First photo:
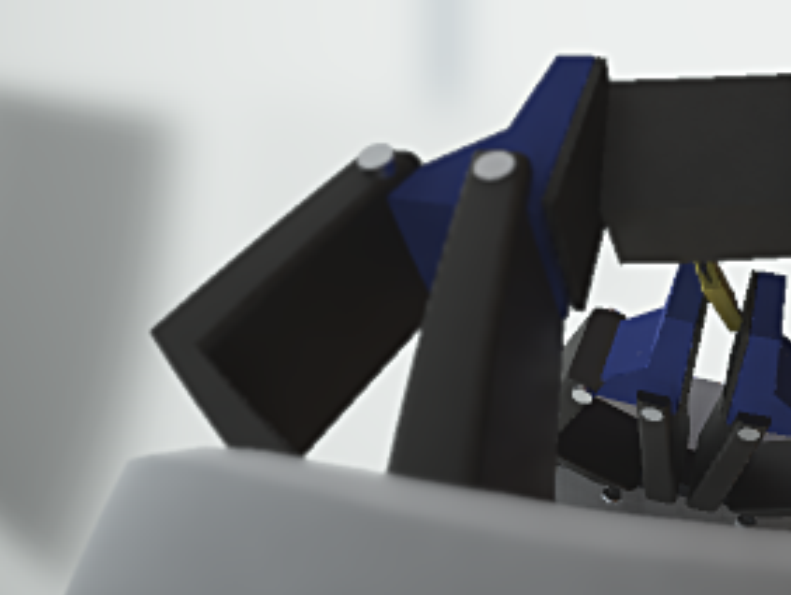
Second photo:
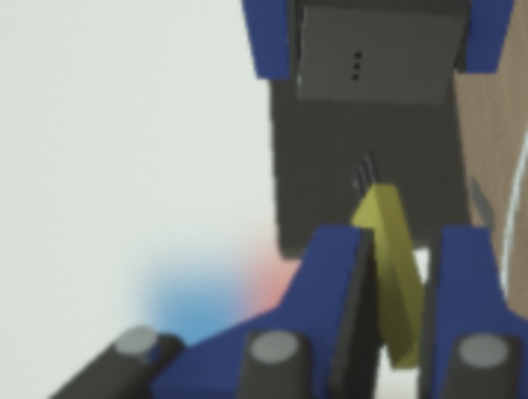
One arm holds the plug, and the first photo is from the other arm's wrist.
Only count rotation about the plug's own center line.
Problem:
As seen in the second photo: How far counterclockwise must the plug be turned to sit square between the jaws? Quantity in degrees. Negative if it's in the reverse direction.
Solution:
28
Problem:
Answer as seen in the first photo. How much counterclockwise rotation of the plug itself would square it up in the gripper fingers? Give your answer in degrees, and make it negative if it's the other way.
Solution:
-28
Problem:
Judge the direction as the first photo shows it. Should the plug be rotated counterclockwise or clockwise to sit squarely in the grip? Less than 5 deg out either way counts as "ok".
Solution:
clockwise
